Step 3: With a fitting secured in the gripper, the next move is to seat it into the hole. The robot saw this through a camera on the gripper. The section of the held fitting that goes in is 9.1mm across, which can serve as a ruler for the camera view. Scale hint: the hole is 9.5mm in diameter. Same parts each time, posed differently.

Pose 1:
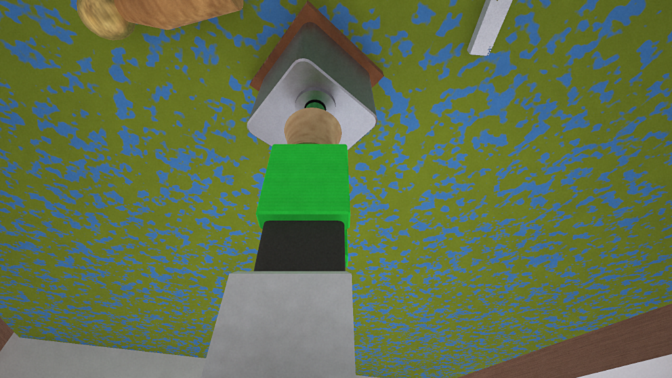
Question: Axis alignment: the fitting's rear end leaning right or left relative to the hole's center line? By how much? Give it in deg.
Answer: 0°

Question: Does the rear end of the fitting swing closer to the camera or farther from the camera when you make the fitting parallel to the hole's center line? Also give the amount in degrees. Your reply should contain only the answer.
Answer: 0°

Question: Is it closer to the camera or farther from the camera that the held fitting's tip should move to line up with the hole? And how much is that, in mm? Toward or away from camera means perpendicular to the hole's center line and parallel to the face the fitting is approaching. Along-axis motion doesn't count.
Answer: 0.0 mm

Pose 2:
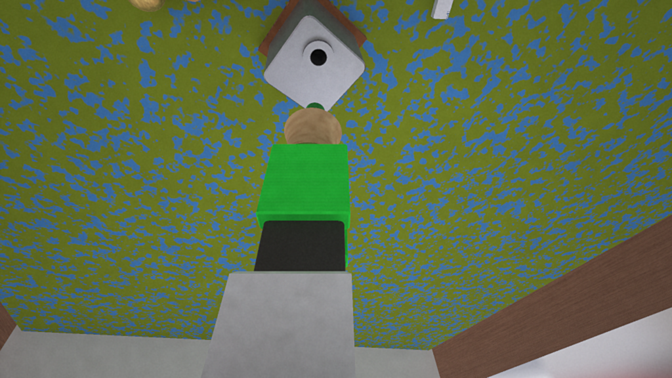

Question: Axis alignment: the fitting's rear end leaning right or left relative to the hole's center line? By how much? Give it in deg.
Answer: left, 5°

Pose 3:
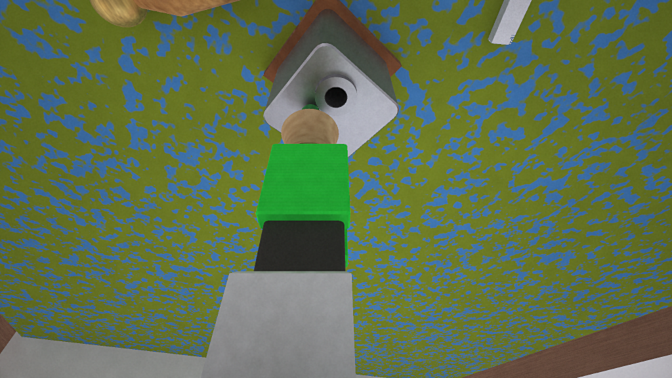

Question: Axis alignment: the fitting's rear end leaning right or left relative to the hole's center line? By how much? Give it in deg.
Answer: right, 3°

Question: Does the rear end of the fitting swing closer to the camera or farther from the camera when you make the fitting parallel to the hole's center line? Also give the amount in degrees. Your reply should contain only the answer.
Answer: farther, 1°

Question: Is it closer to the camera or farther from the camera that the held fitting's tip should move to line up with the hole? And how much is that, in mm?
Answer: closer, 8.4 mm

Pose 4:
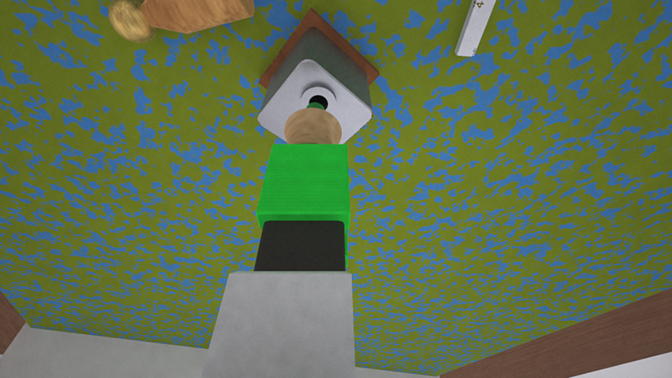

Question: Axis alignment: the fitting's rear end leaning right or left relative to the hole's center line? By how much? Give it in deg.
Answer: 0°

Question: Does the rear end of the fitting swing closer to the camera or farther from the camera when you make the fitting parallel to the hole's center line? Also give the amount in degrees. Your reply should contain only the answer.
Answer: 0°

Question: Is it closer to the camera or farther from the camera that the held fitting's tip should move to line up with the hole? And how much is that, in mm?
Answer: farther, 8.1 mm
